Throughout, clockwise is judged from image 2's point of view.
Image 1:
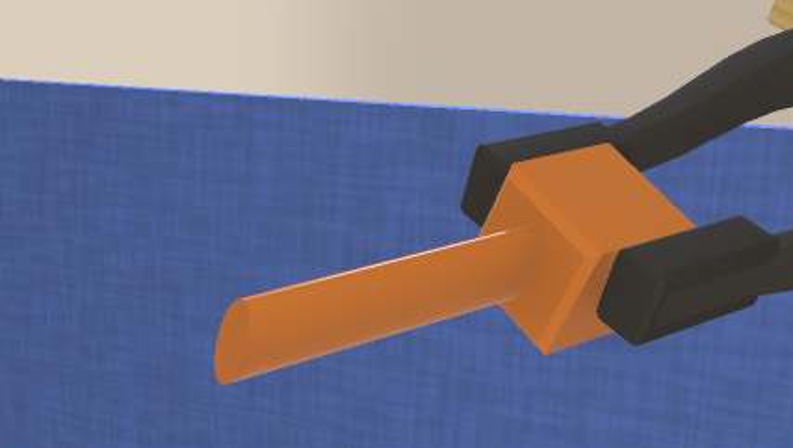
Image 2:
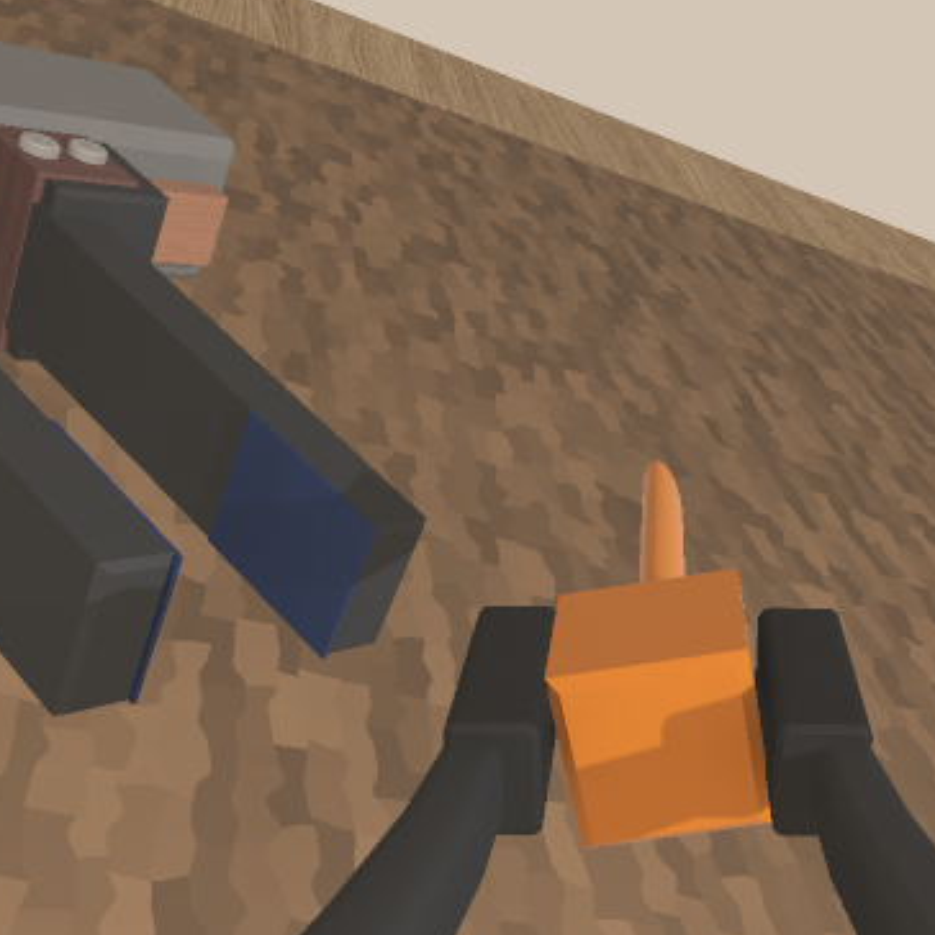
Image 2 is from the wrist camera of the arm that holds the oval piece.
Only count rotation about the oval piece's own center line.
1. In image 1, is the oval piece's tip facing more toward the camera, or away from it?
Toward
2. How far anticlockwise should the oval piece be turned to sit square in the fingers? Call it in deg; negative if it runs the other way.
-10
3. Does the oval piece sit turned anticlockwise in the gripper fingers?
Yes
